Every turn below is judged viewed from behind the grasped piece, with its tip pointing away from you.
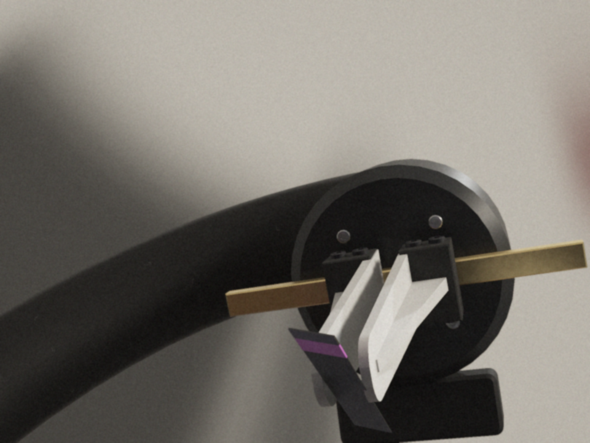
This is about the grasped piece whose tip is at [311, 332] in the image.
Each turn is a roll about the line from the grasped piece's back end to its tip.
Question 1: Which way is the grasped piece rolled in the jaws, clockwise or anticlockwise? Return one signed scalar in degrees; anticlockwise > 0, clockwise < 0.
17.4
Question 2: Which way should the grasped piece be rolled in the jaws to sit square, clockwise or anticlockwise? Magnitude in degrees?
Clockwise, 17.4°
